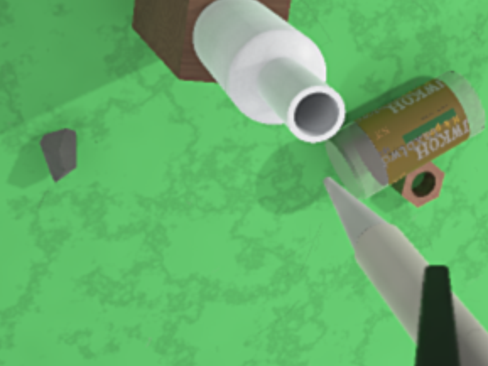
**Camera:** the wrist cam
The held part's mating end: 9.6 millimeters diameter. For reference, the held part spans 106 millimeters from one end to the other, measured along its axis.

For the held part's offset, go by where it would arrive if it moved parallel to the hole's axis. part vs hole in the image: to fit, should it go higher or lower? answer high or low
high
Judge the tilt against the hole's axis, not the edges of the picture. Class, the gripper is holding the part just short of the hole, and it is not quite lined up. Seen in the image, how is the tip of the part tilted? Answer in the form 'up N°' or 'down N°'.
up 3°
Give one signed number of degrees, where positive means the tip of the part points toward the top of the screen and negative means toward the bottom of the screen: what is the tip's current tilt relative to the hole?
3
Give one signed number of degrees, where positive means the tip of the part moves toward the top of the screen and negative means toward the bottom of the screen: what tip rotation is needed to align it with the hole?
-3
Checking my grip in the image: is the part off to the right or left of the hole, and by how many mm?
Left, 8 mm
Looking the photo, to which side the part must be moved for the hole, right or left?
Right
